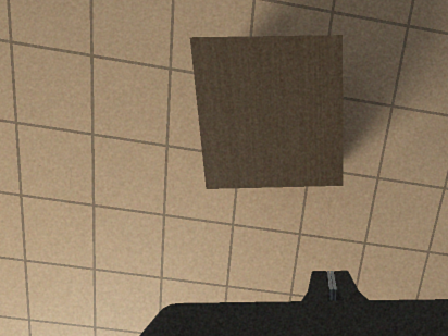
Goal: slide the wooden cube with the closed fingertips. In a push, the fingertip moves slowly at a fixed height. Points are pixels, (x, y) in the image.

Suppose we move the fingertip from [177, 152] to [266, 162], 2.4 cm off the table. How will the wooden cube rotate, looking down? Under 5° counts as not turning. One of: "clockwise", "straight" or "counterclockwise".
counterclockwise
